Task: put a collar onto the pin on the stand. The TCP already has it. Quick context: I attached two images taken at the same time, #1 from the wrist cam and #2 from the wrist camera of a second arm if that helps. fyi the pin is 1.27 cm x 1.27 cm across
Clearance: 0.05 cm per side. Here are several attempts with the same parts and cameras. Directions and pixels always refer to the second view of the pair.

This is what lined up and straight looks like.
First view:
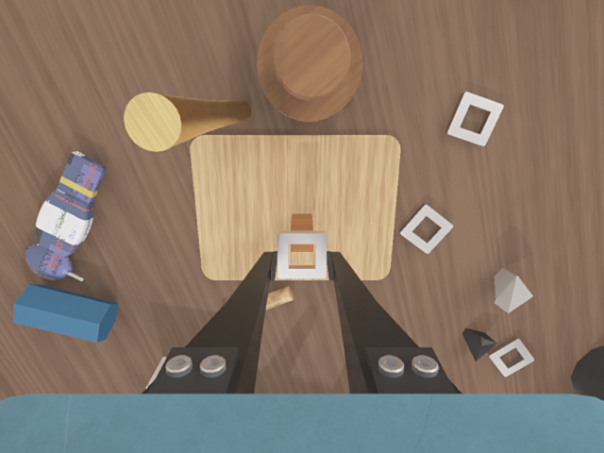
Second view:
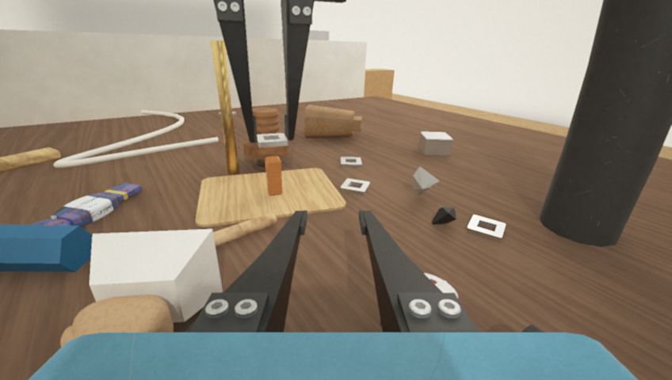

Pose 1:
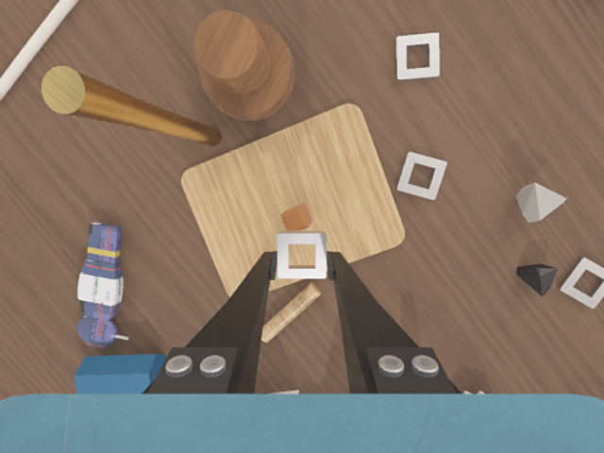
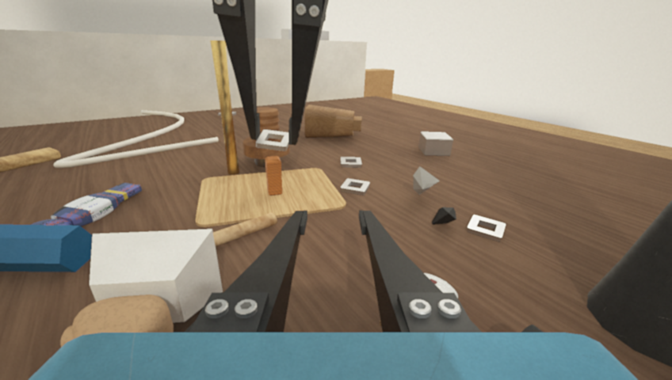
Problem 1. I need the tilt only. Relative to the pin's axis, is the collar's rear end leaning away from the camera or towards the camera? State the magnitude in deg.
12° towards

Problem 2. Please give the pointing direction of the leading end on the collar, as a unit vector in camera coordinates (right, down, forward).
[-0.10, 0.80, 0.59]

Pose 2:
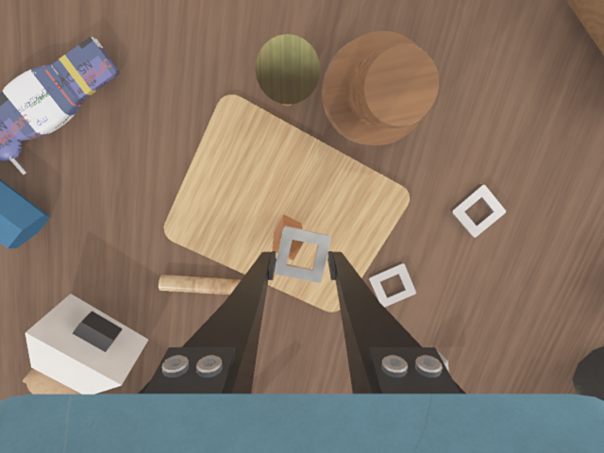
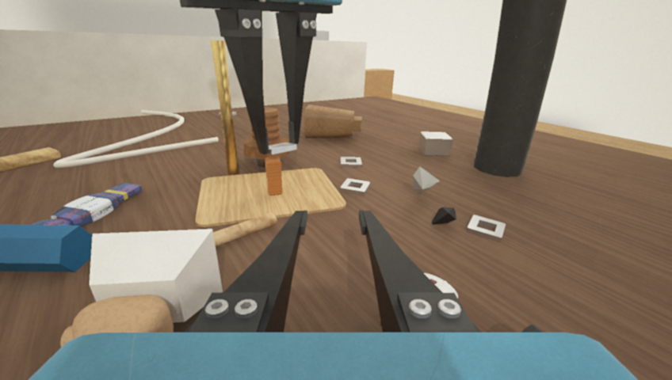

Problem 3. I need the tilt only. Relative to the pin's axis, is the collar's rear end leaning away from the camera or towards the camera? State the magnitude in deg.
9° away

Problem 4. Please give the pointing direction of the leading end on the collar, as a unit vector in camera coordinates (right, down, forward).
[0.11, 0.95, 0.29]

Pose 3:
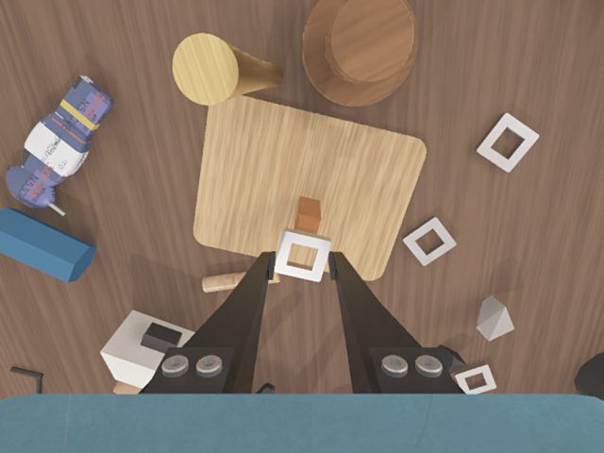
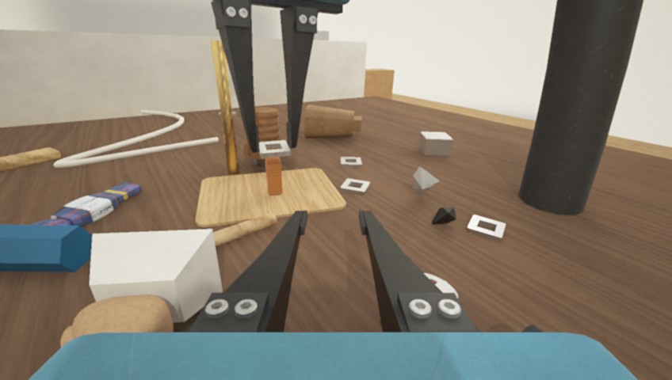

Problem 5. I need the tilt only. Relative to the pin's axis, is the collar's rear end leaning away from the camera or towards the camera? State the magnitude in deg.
5° towards

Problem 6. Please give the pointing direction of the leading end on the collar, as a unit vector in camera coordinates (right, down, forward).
[-0.03, 0.87, 0.50]

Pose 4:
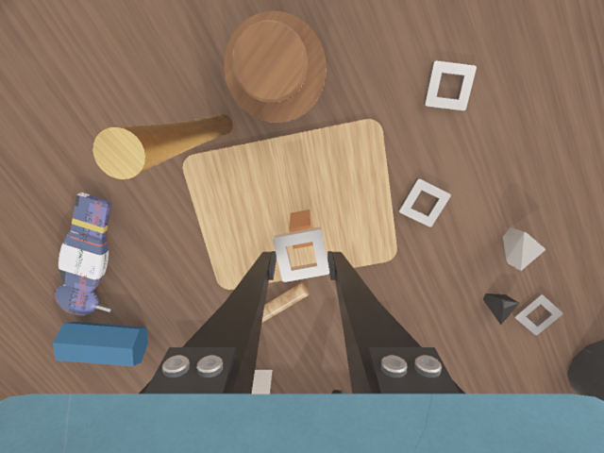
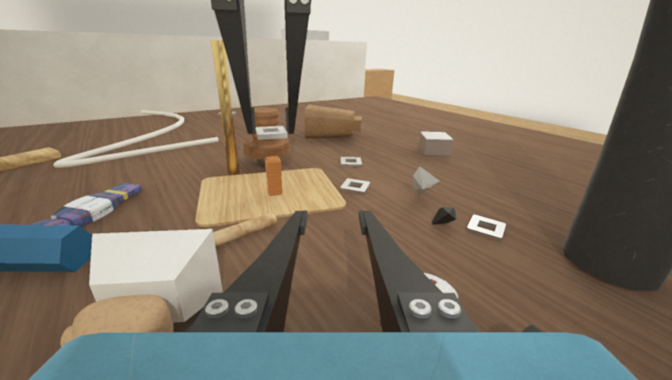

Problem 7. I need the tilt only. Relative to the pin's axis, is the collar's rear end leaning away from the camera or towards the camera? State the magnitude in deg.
0°

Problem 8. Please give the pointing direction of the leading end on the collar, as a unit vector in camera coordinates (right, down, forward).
[-0.03, 0.91, 0.42]

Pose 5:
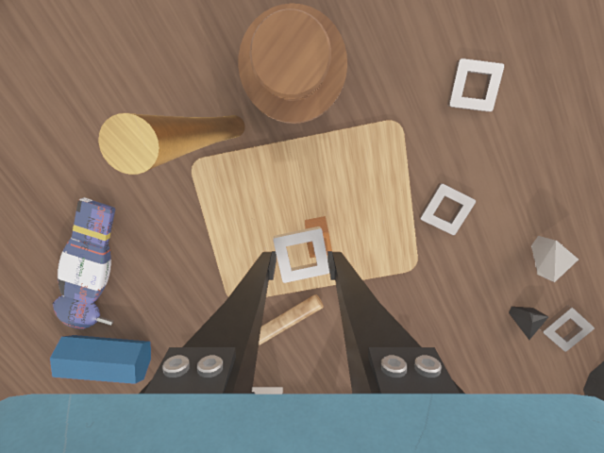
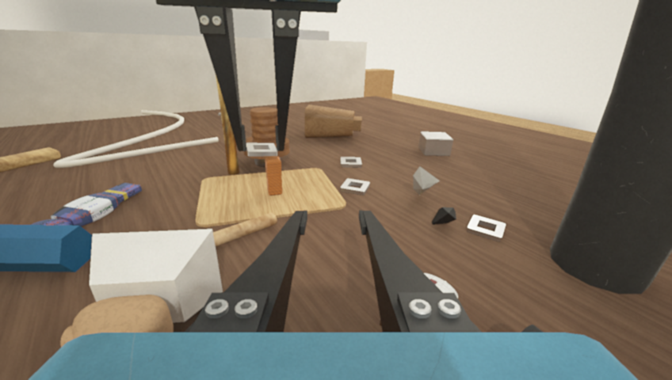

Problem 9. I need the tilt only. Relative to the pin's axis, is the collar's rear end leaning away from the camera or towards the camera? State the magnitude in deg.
0°

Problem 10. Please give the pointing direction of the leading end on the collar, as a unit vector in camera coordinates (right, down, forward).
[-0.10, 0.91, 0.40]
